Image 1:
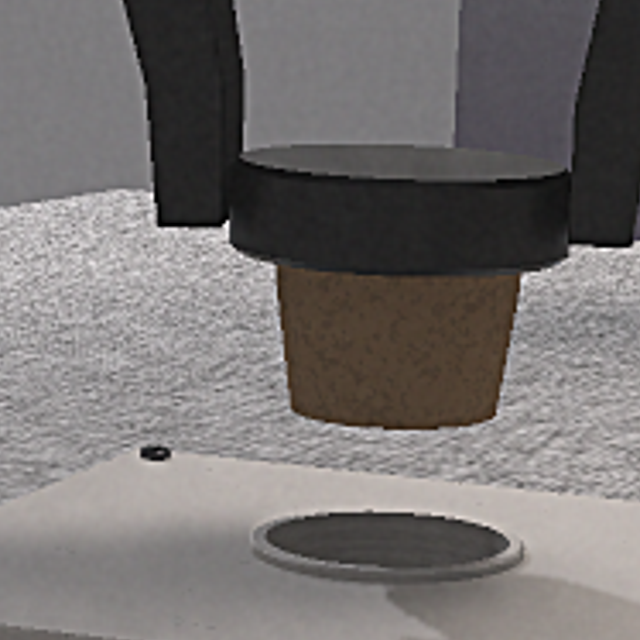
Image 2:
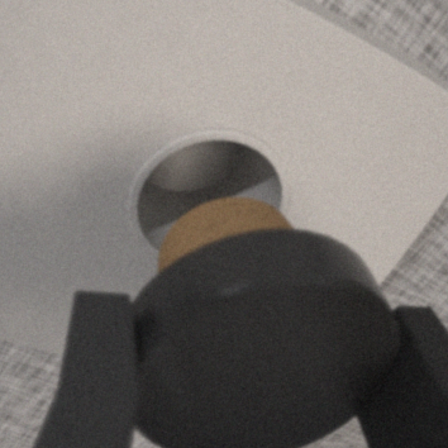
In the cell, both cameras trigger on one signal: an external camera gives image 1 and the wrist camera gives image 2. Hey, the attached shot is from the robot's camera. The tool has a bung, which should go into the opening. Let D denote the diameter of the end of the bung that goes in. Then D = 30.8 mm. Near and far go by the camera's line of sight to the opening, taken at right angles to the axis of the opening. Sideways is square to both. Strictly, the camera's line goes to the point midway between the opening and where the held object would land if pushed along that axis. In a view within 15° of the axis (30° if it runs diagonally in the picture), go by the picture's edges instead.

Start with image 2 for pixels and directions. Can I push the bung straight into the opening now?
Yes. It's lined up and straight, so push it straight in.
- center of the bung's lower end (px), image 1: (393, 410)
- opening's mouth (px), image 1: (387, 538)
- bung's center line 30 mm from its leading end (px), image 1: (402, 174)
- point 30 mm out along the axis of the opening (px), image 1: (397, 305)
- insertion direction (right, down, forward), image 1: [-0.05, 1.00, 0.09]
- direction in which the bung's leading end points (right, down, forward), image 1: [-0.04, 1.00, 0.09]
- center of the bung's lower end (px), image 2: (227, 256)
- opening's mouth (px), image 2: (211, 206)
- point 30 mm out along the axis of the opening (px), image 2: (242, 304)
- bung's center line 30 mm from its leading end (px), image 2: (264, 380)
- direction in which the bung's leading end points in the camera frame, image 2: [-0.02, -0.57, 0.82]
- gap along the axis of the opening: 16.6 mm
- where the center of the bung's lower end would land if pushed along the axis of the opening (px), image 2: (211, 206)
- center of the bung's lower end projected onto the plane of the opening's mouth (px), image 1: (388, 538)
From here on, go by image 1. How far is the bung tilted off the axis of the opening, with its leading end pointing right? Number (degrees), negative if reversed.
0
